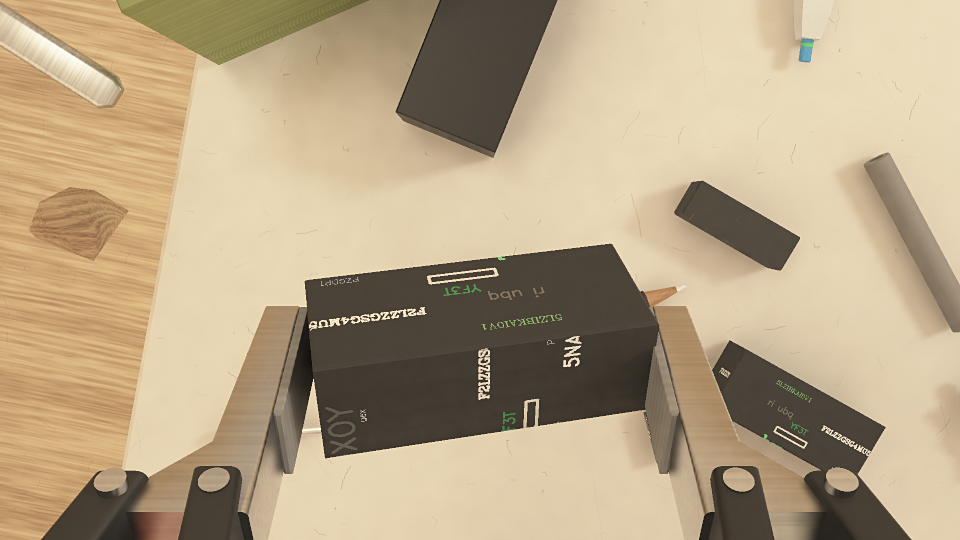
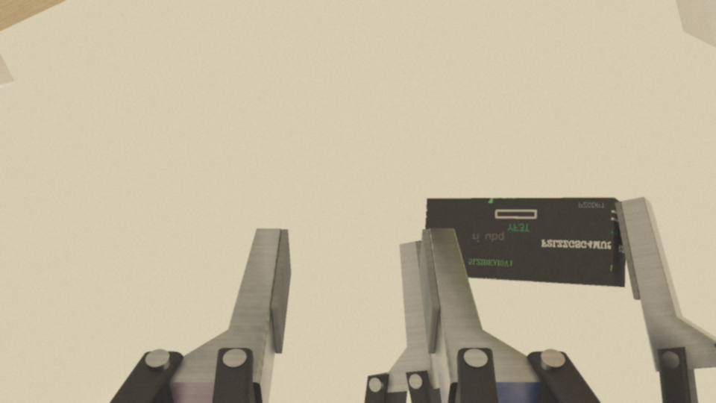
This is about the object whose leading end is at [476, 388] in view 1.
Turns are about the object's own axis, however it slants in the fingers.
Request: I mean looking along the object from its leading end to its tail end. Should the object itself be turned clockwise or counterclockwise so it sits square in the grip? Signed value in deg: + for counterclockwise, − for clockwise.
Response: 12
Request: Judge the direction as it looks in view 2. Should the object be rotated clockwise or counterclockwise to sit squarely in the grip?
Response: counterclockwise
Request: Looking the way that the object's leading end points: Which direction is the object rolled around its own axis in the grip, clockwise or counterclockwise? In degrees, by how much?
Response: 12° counterclockwise
